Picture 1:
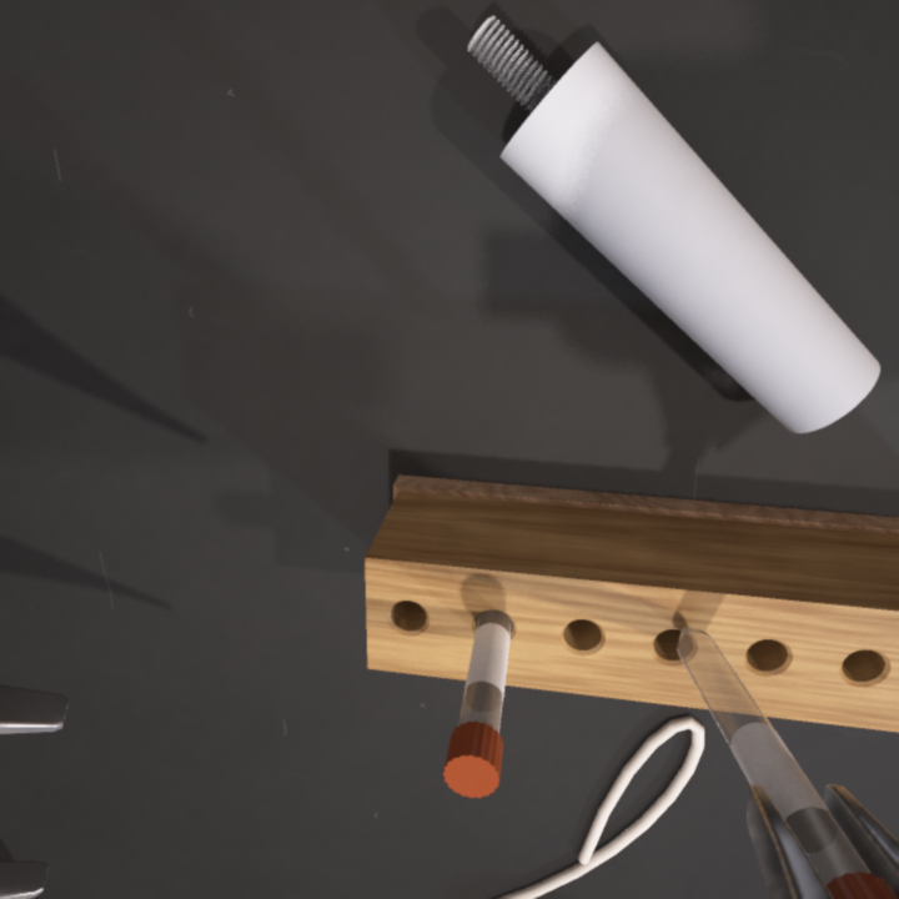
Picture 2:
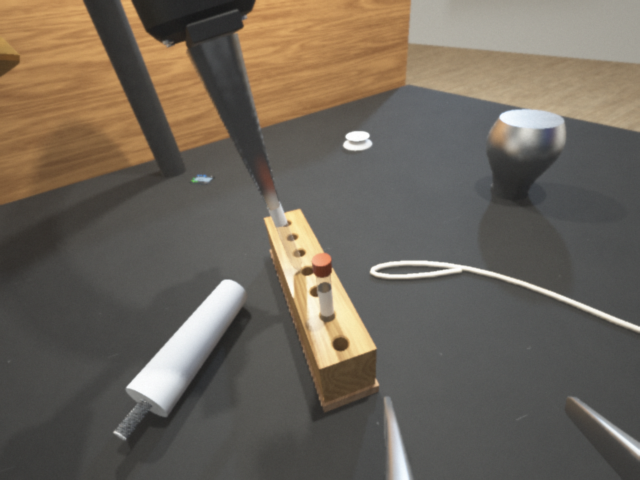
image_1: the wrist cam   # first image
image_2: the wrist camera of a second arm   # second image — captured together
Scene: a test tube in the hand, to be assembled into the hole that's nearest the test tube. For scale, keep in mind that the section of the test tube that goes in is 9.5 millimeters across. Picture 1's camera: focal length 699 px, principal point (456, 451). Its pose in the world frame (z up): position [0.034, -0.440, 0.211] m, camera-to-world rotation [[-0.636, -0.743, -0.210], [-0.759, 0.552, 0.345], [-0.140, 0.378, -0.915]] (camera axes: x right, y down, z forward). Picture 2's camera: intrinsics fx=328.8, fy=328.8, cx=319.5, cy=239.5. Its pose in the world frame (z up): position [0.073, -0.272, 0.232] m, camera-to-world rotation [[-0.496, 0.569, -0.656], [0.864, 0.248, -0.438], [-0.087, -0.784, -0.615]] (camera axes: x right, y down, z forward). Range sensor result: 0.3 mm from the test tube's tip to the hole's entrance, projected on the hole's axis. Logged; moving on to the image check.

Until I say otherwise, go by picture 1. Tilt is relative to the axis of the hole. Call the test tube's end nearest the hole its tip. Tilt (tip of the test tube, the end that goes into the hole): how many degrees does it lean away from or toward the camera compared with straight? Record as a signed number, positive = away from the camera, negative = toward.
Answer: 5.8°
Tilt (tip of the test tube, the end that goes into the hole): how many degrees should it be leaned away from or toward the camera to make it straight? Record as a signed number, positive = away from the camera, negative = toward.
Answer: -5.8°
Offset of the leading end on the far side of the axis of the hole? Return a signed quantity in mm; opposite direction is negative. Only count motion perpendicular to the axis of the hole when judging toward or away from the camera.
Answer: -4.8
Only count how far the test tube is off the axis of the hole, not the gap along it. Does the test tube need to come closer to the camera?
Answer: No.
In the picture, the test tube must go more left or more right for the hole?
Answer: More left
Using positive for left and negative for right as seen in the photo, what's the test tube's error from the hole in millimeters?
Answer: -4.1 mm
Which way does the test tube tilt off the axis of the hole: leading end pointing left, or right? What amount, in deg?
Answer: Left, 9.3°
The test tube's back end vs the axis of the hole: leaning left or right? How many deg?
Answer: Right, 9.3°
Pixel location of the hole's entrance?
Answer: (673, 647)
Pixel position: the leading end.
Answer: (686, 630)
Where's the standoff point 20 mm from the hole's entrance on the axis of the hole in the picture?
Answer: (685, 699)
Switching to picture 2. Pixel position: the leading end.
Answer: (299, 270)
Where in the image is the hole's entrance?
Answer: (307, 270)
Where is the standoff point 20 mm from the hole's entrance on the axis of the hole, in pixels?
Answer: (304, 251)
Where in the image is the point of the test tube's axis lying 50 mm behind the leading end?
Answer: (279, 218)
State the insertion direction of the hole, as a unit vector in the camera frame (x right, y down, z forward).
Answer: [0.09, 0.78, 0.61]
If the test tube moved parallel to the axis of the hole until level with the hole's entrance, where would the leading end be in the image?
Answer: (299, 270)
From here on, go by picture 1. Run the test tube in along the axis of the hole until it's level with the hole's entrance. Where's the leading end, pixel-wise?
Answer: (685, 630)
